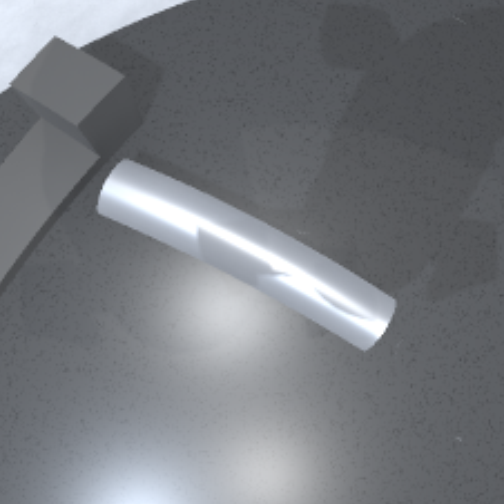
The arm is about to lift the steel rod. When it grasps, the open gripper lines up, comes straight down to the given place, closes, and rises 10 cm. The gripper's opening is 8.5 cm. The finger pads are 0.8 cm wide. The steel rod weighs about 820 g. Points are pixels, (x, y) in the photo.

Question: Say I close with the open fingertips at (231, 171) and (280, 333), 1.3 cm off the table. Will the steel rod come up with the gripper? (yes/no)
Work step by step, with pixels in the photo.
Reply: Way in: clear.
The fingers overlap it by 1.8 cm from their tips.
They meet a corner or a slope.
That's too steep for friction to hold.
Answer: no
